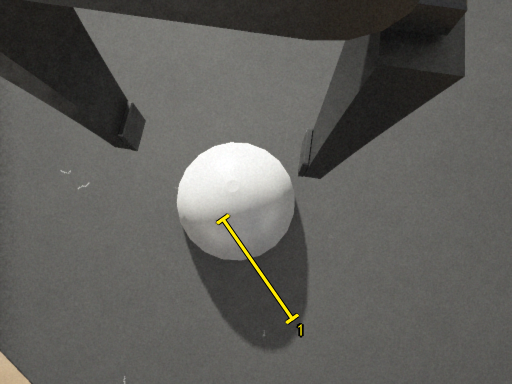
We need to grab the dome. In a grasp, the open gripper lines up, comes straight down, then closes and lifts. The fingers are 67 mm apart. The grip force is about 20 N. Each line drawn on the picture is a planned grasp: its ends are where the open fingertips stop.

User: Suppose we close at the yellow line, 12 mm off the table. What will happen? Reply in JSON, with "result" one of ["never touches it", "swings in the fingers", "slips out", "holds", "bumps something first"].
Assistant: {"result": "bumps something first"}
